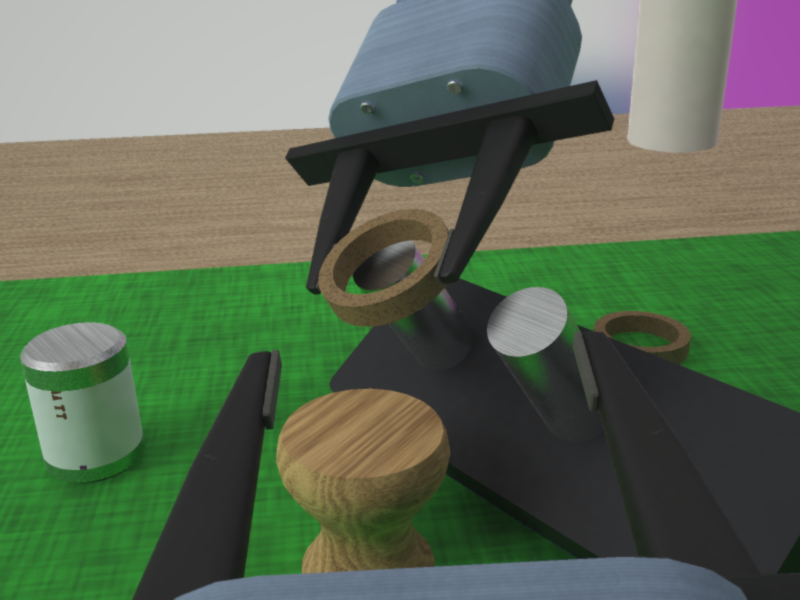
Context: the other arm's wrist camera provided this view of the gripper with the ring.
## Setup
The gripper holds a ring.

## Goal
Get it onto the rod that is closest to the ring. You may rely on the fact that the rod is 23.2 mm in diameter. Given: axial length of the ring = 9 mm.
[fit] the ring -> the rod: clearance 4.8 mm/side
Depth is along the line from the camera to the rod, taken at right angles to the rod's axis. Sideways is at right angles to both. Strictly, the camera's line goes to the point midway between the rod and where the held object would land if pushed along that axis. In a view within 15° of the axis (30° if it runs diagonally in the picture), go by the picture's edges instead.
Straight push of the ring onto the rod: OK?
No. Swing the ring's back end 6° left and 5° toward the camera, pivoting on its leading end. Shift the ring 15.7 mm away from the camera. Then slide it straight on.
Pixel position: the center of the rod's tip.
(383, 261)
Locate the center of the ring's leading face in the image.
(393, 276)
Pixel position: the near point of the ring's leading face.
(419, 310)
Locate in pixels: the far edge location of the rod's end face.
(370, 244)
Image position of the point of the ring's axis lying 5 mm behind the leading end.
(386, 264)
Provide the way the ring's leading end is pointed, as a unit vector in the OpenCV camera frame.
[0.40, 0.69, 0.60]
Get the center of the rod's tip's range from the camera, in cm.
27.2 cm
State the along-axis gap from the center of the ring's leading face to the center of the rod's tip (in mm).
6.0 mm
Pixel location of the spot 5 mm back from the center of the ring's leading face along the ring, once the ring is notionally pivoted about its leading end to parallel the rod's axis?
(385, 266)
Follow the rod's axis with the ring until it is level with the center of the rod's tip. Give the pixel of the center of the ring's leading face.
(402, 288)
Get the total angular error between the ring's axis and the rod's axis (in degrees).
8°
